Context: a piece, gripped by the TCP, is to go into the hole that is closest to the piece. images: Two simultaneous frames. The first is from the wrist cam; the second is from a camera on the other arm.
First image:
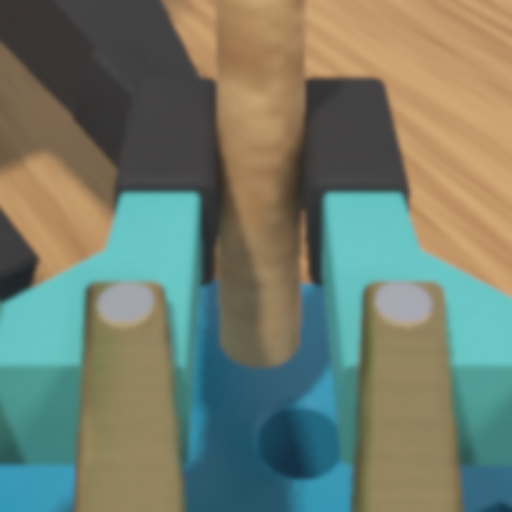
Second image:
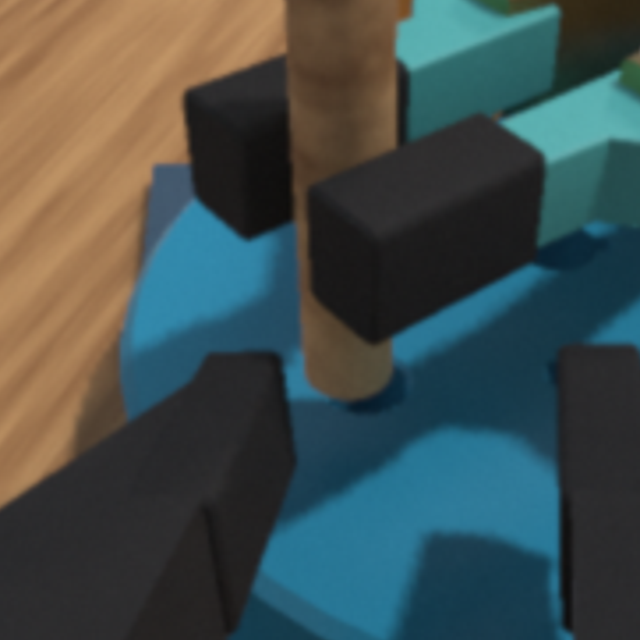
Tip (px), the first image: [259, 336]
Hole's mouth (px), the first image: [300, 437]
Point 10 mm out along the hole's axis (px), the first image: [301, 367]
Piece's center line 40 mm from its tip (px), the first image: [260, 29]
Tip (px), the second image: [348, 368]
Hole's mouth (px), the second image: [365, 380]
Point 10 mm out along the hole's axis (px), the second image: [365, 315]
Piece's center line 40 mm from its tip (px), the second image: [341, 21]
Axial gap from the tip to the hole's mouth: 0.009 m
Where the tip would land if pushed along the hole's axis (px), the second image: [349, 425]
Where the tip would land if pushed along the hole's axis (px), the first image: [259, 395]

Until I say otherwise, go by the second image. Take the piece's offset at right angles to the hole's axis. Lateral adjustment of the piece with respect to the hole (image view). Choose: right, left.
Right

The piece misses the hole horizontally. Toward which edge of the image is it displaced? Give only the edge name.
left

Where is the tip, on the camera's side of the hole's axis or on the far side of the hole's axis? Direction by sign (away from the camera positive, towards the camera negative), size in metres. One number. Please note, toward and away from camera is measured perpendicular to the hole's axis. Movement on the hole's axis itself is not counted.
-0.007

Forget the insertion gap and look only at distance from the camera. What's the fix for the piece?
Move it away from the camera.

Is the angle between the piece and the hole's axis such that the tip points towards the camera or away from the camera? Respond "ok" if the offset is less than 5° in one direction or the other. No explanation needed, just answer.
ok

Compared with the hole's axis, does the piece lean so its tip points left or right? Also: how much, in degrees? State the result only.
0°

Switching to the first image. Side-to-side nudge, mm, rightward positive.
5 mm
